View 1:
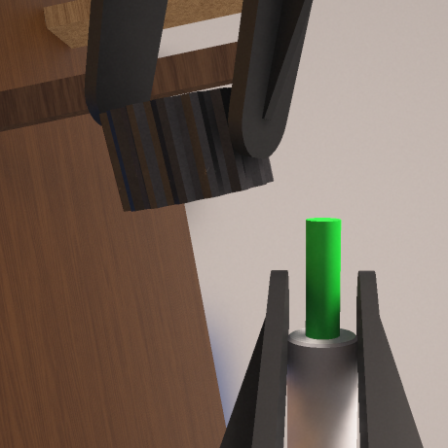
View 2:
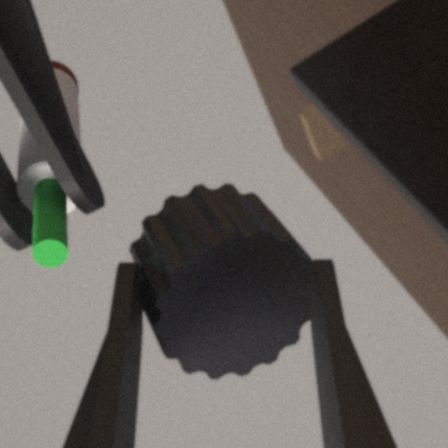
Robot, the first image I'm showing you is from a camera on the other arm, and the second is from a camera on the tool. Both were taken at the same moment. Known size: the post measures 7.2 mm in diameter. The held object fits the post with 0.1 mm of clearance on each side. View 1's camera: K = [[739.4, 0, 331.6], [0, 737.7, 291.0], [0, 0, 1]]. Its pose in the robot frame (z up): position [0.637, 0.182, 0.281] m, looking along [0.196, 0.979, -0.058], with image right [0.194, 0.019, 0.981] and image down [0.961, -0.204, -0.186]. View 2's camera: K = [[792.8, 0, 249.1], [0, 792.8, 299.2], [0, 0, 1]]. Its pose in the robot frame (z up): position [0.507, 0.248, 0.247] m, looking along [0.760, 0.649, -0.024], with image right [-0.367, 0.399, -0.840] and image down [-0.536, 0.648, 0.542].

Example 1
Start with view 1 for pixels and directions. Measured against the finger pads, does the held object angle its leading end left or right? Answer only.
right
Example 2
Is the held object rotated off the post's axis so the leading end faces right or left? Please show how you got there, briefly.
Leading end at (199, 195)
20 mm back along its center line: (178, 104)
If it were straight, that would be at (197, 102)
The difference has a component of 18.5 px left
At about 4.69 px/mm, that's 18.5 / 4.69 = 3.9 mm
Its back end leans asin(3.9 / 20) = 11° that way, so its leading end points right
Answer: right
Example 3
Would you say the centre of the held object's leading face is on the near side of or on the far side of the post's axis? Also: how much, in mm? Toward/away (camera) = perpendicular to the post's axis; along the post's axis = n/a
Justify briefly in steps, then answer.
View 1: leading end at (199, 195), post at (323, 219)
View 2: leading end at (205, 256), post at (50, 253)
Let g be the gap along the axis, d the offset away from view 1's camera, and s the offset to the right in view 1
s ≈ -26.0 mm
In view 1 it looks 5.2 mm out along the axis: 0.99 g + 0.11 d + 0.01 s = 5.2
In view 2 it looks 31.8 mm across the axis (right is positive): 0.64 d - 0.77 s = 31.8
Solving: g = 3.5 mm, d = 18.4 mm
Answer: far side, 18.4 mm
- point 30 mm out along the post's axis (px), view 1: (324, 65)
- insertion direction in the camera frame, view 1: [-0.01, 0.98, 0.20]
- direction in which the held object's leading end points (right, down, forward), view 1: [0.19, 0.96, 0.22]
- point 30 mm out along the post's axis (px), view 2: (50, 353)
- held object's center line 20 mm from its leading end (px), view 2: (238, 306)
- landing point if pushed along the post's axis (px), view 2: (203, 246)
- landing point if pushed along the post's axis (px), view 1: (200, 210)
